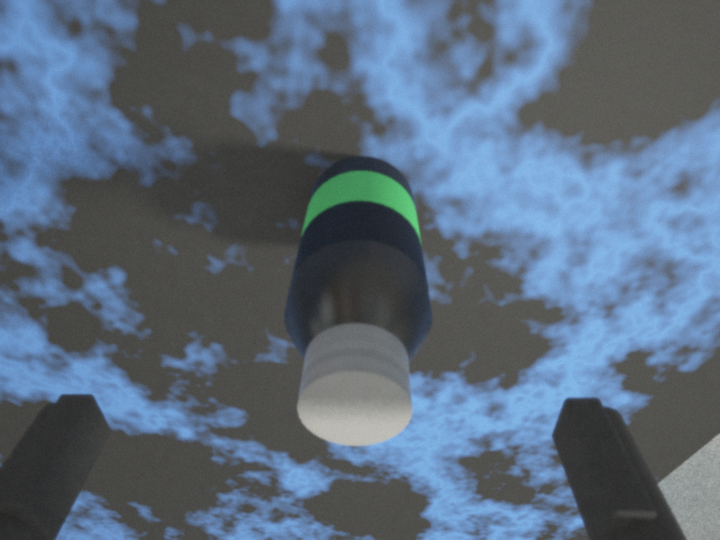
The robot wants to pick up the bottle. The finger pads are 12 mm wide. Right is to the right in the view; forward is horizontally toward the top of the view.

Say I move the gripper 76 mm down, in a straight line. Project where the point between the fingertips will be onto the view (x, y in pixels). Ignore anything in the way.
(343, 243)

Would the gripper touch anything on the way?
No
